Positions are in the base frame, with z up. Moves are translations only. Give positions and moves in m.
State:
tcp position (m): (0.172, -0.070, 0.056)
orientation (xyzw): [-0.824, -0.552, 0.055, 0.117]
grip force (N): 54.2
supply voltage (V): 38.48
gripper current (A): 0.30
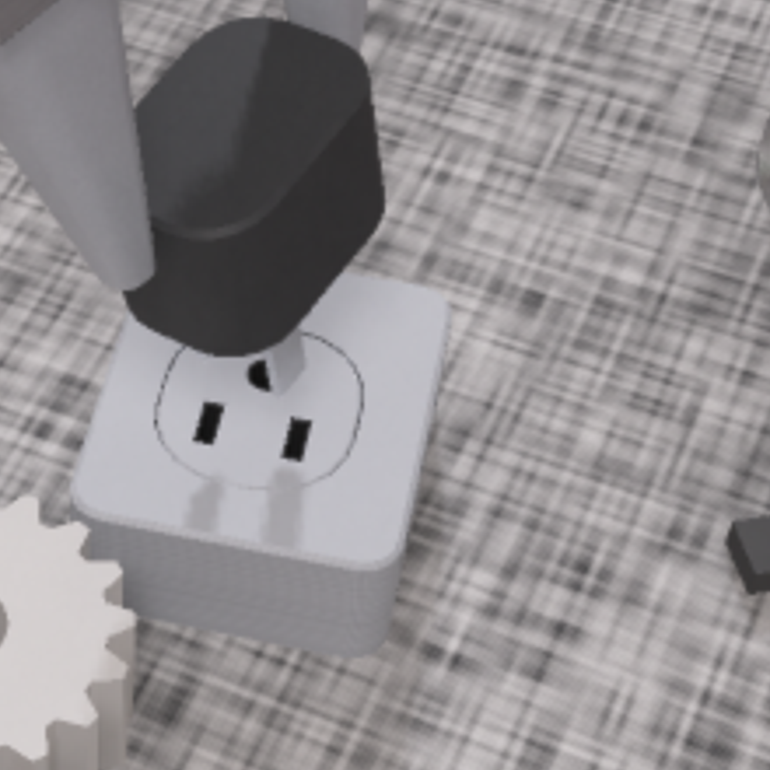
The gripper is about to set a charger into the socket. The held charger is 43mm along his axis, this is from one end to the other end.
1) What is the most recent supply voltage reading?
38.48 V
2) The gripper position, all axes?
(0.172, -0.070, 0.056)
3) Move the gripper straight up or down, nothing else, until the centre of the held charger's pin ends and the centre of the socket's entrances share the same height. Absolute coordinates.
(0.172, -0.070, 0.043)
